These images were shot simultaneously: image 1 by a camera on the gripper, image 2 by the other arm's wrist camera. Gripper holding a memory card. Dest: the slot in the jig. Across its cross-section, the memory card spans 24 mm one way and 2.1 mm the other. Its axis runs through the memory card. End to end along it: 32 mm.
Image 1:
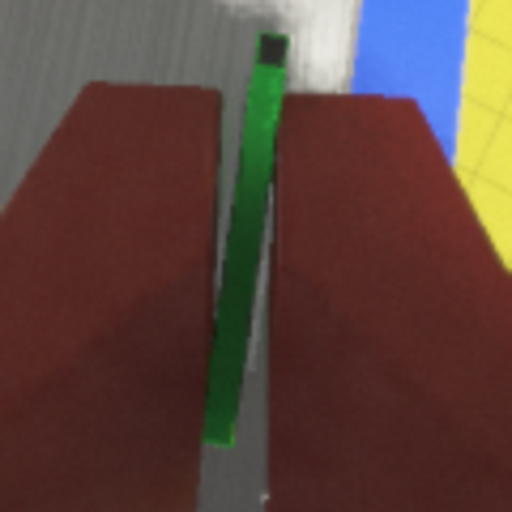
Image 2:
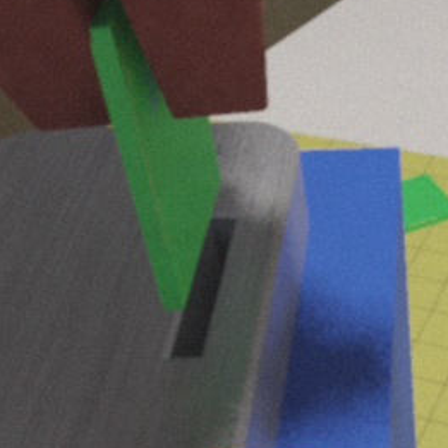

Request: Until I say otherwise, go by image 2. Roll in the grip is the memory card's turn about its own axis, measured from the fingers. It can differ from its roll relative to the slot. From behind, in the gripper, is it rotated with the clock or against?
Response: with
